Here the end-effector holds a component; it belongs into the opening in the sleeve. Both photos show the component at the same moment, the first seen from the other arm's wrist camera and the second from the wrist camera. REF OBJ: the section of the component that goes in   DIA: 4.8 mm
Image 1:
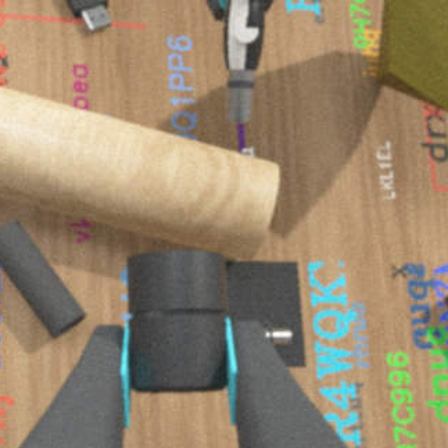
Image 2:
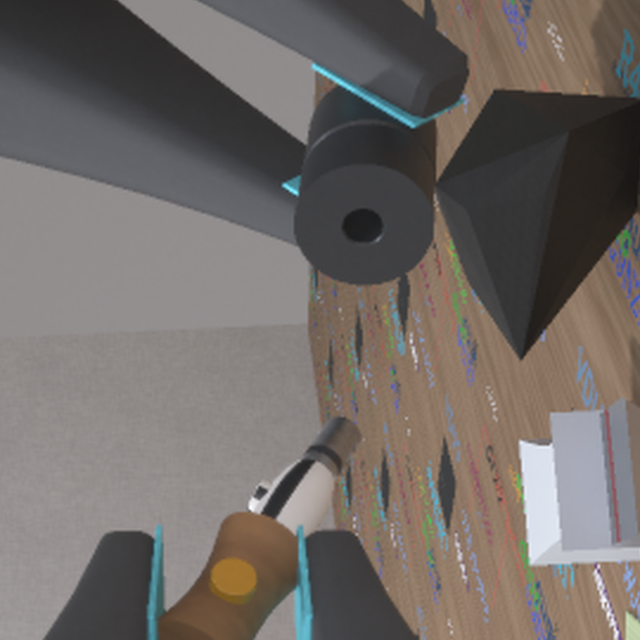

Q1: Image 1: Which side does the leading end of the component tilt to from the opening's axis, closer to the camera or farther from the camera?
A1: Farther
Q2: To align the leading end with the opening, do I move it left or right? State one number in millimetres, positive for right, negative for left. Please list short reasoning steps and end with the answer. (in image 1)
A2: Leading end at (238, 121), opening at (175, 258)
Gap along the axis ≈ 25.2 mm
Pushed straight in, it lands at (242, 258)
Its miss has a component of 66.1 px right
Scale that way ≈ 5.51 px/mm
Offset = 66.1 / 5.51 = 12.0 mm
Answer: -12.0
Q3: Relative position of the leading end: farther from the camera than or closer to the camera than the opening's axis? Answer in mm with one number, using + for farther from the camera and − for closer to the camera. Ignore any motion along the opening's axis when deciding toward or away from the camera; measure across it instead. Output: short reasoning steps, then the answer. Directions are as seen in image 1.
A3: Image 1: leading end at (238, 121), opening at (175, 258)
Image 2: leading end at (343, 431), opening at (363, 227)
Let g be the gap along the axis, d the offset away from image 1's camera, and s the offset to the right in image 1
s ≈ 12.0 mm
In image 1 it looks 24.6 mm out along the axis: 0.99 g - 0.15 d + 0.01 s = 24.6
In image 2 it looks 0.1 mm across the axis (right is positive): 0.98 d - 0.21 s = 0.1
Solving: g = 25.1 mm, d = 2.7 mm
Answer: 2.7
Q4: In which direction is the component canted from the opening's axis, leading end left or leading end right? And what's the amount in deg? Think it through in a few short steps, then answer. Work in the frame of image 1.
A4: Leading end at (238, 121)
10 mm back along its center line: (241, 63)
If it were straight, that would be at (236, 67)
The difference has a component of 4.2 px right
At about 5.52 px/mm, that's 4.2 / 5.52 = 0.8 mm
Its tail end leans asin(0.8 / 10) = 5° that way, so its leading end points left
Answer: Left, 5°
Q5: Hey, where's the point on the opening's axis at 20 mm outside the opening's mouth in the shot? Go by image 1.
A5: (173, 148)
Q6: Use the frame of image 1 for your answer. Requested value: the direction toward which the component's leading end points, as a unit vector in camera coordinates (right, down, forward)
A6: [-0.03, 0.95, 0.31]
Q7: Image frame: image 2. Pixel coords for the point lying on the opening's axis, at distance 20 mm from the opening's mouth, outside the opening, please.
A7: (353, 323)
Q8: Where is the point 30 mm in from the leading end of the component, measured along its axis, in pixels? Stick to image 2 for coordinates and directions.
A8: (229, 602)
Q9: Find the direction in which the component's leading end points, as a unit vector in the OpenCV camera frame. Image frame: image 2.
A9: [0.46, -0.65, 0.61]
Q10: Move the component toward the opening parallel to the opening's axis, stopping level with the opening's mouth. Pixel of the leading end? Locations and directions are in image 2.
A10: (356, 306)
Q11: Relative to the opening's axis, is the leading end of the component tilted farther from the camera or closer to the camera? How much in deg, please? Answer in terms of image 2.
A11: 0°
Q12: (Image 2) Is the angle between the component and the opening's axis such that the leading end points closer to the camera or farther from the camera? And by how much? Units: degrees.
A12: 0°
